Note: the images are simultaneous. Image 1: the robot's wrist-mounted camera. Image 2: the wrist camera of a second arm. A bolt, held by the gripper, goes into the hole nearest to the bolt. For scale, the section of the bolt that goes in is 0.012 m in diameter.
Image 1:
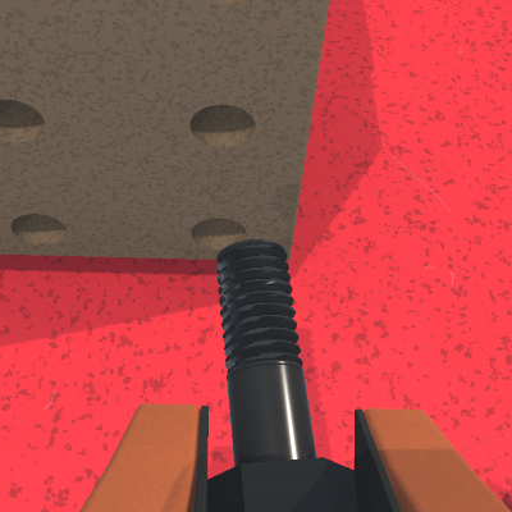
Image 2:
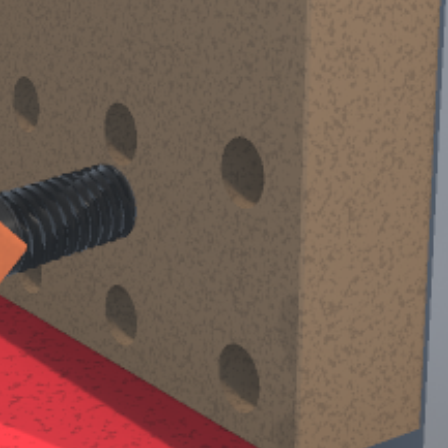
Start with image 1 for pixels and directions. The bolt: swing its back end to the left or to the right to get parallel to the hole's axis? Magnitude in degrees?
5.5° left
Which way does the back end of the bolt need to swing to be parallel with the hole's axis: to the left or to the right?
Left
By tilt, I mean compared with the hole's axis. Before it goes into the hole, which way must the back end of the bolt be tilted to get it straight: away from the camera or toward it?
The back end must be tilted 6.3° toward the camera.
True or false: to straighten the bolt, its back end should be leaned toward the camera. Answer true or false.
true
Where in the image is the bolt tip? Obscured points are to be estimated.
(250, 254)
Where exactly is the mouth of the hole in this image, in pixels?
(222, 126)
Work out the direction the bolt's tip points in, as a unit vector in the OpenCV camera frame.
[-0.07, -0.78, 0.62]
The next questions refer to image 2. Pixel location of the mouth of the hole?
(242, 172)
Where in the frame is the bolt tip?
(114, 199)
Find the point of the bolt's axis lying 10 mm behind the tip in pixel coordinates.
(58, 217)
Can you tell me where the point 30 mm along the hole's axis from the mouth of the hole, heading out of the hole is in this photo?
(82, 196)
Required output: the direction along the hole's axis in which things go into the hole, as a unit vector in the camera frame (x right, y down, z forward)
[0.75, -0.10, 0.65]
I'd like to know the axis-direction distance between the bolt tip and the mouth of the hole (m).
0.0274
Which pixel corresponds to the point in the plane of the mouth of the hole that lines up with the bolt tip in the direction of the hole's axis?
(259, 177)
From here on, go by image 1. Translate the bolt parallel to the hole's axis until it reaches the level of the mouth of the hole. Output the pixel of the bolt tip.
(248, 126)
